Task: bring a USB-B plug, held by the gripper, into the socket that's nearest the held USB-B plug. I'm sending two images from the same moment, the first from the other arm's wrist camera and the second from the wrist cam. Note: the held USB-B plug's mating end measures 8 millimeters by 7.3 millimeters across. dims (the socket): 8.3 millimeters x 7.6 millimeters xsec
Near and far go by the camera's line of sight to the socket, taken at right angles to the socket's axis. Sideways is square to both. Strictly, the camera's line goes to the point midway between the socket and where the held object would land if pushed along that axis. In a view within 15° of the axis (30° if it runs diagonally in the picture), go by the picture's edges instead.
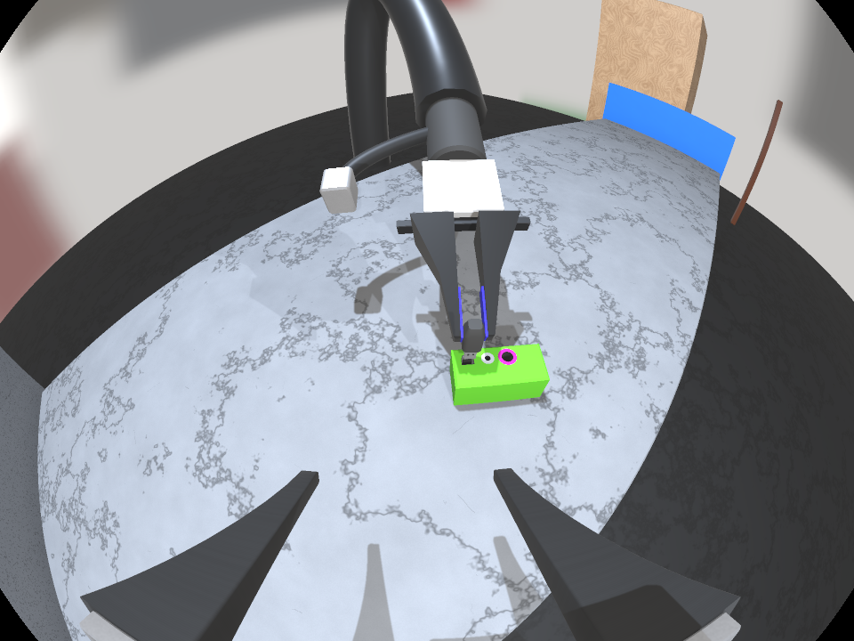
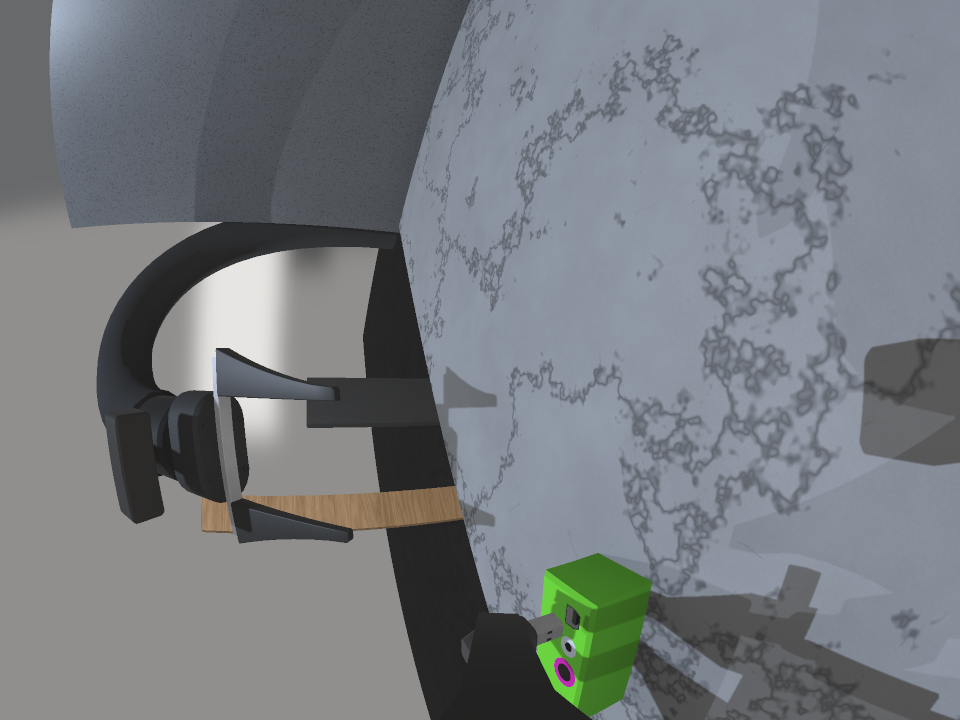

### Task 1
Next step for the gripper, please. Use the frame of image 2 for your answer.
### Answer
Twist the USB-B plug 2.9° counterclockwise, as seen from its back end. Move the USB-B plug 0.5 mm up in the image and 0.6 mm towards the camera. Then slide it straight in.
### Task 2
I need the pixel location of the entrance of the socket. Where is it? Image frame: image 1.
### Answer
(467, 359)
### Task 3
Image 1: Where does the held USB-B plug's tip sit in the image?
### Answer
(469, 354)
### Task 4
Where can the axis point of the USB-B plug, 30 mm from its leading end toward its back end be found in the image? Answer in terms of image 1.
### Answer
(474, 328)
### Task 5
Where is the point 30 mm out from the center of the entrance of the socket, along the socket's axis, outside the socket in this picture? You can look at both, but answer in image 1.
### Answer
(471, 334)
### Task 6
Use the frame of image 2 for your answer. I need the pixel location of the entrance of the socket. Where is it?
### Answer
(572, 618)
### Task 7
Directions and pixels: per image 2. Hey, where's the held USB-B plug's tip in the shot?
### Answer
(557, 625)
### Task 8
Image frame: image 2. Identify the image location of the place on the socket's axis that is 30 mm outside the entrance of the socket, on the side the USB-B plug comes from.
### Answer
(498, 643)
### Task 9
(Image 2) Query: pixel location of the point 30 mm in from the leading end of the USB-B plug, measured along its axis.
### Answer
(479, 649)
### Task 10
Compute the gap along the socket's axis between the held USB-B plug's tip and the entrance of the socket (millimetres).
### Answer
6.5 mm
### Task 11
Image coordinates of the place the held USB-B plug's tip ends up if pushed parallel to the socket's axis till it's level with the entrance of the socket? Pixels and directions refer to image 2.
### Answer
(572, 619)
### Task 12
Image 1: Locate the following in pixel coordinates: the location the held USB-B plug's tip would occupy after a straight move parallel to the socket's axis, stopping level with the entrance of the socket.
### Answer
(468, 359)
